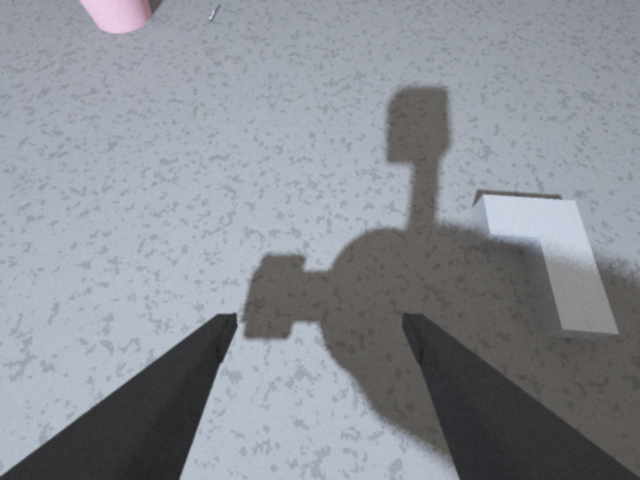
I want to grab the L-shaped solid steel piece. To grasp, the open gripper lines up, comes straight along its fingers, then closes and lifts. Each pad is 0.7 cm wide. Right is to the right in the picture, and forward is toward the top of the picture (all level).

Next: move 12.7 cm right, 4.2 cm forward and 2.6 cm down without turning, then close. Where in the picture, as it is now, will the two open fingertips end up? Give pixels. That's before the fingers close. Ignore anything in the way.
(487, 253) and (612, 253)

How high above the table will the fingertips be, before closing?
0.6 cm

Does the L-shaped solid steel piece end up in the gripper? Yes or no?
Yes
